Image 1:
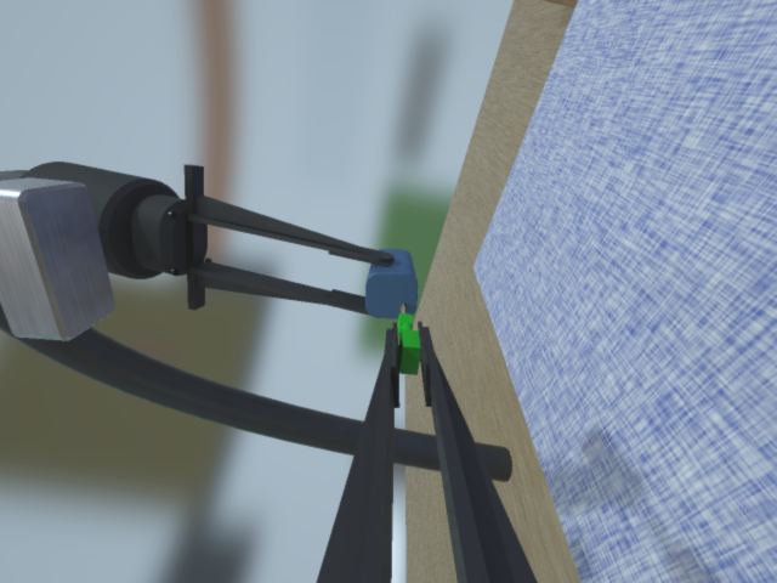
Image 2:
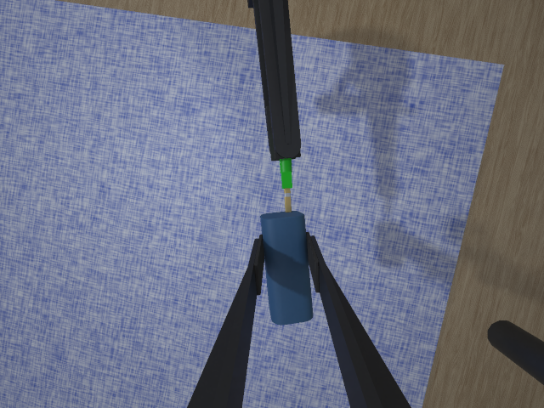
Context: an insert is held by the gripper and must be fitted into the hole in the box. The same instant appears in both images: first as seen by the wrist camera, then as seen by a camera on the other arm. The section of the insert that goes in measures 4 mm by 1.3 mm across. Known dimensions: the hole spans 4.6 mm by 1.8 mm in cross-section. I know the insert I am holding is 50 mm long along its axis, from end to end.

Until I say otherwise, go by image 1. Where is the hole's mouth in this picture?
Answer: [404, 307]
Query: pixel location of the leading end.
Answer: [402, 307]
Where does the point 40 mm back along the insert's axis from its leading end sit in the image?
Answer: [408, 347]
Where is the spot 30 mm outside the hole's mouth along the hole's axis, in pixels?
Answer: [406, 333]
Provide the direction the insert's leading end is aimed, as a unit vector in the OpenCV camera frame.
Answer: [0.00, -0.33, 0.94]
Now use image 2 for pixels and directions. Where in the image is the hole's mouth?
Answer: [289, 212]
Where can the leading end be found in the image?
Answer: [288, 212]
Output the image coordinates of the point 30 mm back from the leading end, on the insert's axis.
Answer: [285, 164]
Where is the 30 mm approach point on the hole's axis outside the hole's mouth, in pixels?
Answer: [284, 164]
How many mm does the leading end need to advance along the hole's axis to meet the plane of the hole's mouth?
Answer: 0 mm
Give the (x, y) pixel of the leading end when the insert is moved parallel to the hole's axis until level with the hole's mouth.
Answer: [288, 212]
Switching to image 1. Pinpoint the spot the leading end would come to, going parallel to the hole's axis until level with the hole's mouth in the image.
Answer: [402, 306]
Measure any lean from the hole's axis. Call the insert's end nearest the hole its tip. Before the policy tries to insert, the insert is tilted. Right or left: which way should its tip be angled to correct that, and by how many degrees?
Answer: Right, 2 degrees
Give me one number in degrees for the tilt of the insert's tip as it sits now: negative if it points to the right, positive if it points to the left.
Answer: +2°
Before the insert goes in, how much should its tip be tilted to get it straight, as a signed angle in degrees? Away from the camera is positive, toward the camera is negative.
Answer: +3°
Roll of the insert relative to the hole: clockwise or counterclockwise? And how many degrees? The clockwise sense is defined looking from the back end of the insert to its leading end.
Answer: Can't tell exactly from this view: somewhere between 35° clockwise and 3° counterclockwise. A closer look or another angle would help.
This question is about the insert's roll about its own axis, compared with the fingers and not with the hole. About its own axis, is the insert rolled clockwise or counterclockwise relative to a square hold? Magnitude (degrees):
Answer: Hard to tell from this view: somewhere between 16° clockwise and 22° counterclockwise. A closer look or another angle would help.
